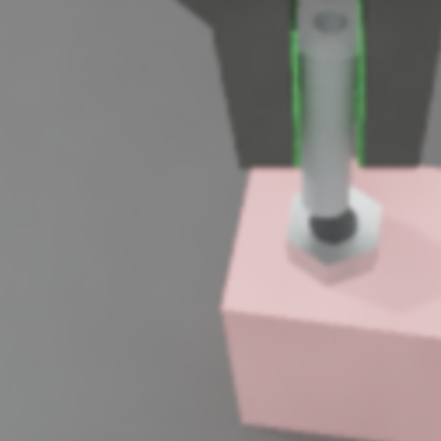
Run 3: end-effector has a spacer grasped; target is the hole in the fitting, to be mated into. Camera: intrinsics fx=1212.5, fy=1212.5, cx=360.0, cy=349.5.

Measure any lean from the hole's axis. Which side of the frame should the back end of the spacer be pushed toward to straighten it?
Left
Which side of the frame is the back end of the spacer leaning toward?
Right
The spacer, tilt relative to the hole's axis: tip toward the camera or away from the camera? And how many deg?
Toward, 8 degrees
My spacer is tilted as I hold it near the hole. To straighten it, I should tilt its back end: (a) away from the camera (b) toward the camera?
b
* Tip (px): [325, 198]
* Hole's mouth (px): [333, 222]
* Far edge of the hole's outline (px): [333, 200]
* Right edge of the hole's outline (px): [359, 222]
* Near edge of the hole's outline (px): [334, 244]
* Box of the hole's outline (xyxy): [307, 200, 359, 244]
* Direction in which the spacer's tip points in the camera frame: [-0.04, 0.57, 0.82]
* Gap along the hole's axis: 6.7 mm
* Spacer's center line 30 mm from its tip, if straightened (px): [323, 67]
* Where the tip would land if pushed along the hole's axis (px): [325, 222]
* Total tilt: 8 degrees
